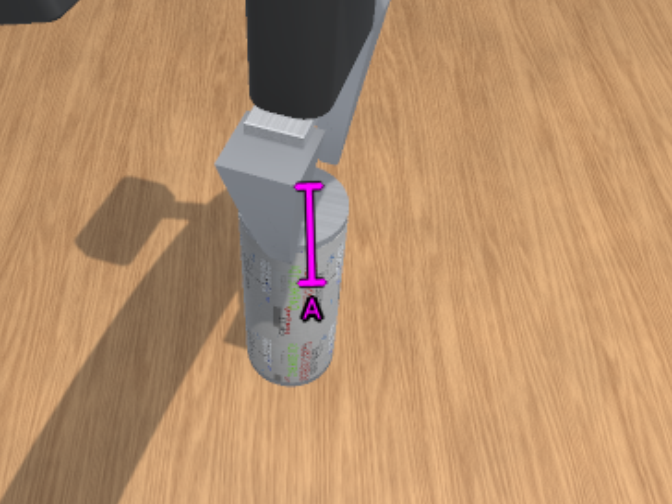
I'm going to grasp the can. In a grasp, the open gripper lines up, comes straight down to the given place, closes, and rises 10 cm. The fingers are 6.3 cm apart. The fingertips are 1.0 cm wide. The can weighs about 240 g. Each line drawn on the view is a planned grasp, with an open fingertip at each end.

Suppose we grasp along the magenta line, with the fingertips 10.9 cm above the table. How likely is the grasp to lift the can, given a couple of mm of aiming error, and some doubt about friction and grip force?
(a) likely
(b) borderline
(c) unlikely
a
